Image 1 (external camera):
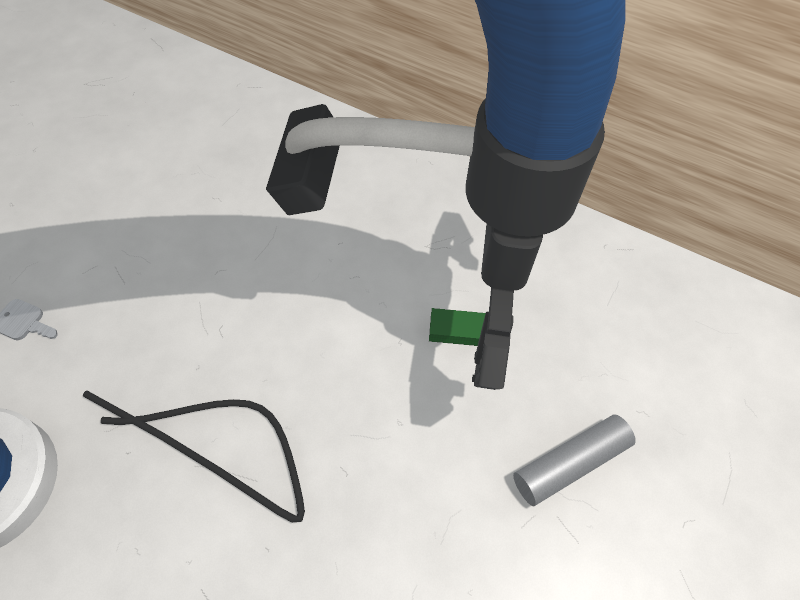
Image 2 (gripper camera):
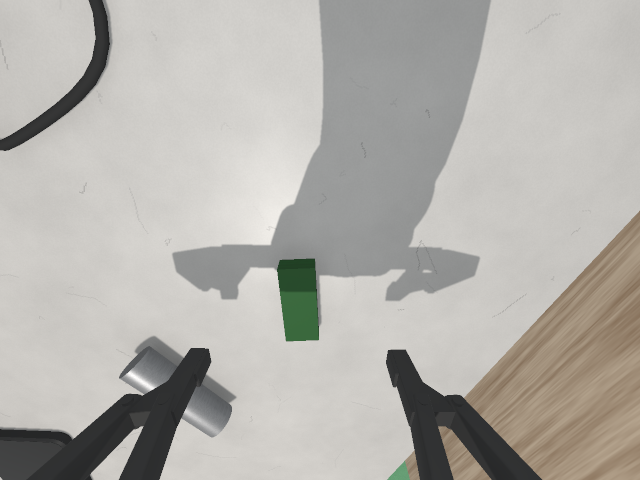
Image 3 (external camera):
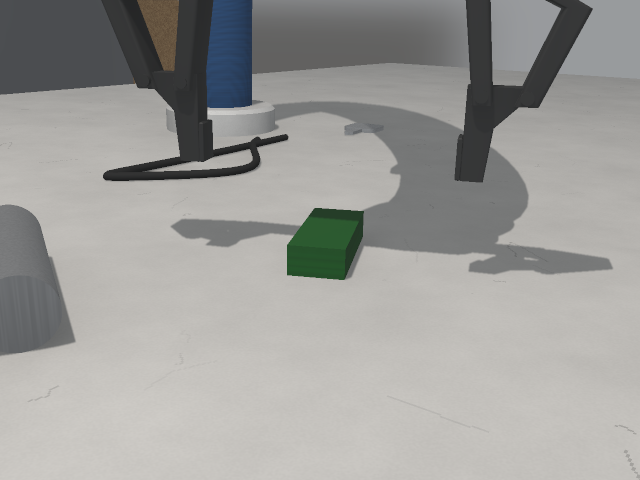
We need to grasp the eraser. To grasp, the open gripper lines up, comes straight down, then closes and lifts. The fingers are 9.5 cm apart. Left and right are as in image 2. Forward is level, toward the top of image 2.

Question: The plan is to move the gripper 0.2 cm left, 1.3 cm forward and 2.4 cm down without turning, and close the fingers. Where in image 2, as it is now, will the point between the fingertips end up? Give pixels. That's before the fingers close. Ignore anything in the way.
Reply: (297, 308)

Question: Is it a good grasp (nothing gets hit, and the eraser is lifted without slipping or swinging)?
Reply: No
